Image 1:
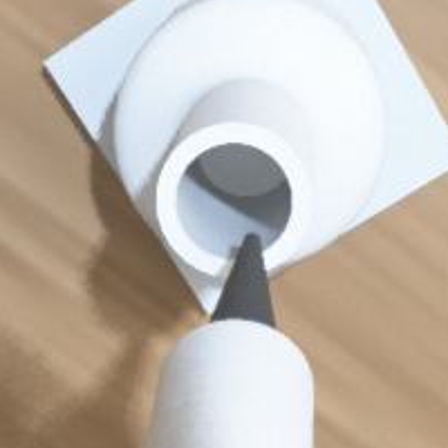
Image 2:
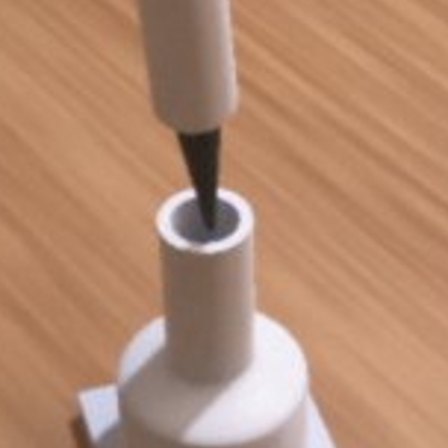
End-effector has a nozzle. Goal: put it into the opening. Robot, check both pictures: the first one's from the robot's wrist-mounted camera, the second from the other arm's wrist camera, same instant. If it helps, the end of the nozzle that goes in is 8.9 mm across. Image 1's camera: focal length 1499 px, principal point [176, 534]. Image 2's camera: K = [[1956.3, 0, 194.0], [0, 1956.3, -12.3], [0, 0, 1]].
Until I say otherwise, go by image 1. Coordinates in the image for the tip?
[252, 240]

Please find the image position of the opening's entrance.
[233, 202]

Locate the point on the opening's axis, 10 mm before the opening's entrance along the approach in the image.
[228, 224]

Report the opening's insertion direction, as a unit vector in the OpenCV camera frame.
[0.09, -0.42, 0.90]

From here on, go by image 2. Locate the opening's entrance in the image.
[205, 219]

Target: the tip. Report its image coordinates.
[210, 226]

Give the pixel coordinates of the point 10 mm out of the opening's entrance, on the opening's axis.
[203, 176]

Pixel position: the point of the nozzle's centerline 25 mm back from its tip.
[198, 132]

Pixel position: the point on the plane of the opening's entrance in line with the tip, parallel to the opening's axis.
[211, 235]

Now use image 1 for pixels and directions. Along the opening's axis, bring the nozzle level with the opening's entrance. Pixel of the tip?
[252, 235]

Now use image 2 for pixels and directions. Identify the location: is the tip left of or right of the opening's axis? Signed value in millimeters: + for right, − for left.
0.9

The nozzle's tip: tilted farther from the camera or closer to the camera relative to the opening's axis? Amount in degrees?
9.3 degrees farther

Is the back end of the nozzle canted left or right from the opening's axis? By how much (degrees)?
3.1 degrees left

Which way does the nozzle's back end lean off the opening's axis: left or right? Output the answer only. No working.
Left

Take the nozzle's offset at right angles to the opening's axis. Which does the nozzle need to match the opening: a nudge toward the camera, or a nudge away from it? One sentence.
It needs a nudge away from the camera.

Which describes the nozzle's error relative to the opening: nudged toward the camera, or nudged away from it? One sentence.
It's nudged toward the camera.

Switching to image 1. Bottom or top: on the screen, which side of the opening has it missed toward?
bottom

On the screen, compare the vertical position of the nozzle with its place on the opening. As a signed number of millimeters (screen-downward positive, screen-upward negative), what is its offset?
+3.6 mm
